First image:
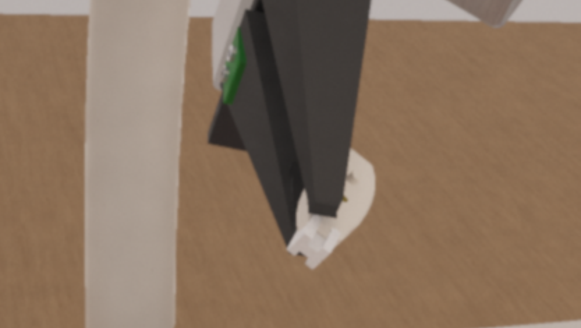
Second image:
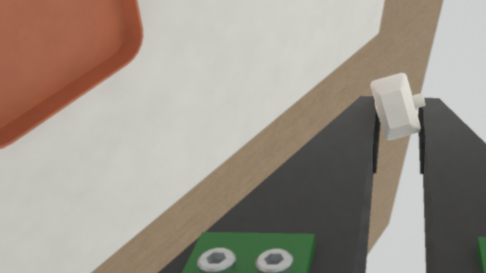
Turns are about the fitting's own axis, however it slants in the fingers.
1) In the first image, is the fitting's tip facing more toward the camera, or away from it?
toward

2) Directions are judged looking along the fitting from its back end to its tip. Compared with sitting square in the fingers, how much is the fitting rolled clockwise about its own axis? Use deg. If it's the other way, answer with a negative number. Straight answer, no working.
-17

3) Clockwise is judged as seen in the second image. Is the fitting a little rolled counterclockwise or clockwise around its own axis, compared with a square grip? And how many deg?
counterclockwise, 17 deg

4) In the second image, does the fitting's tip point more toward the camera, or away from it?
away
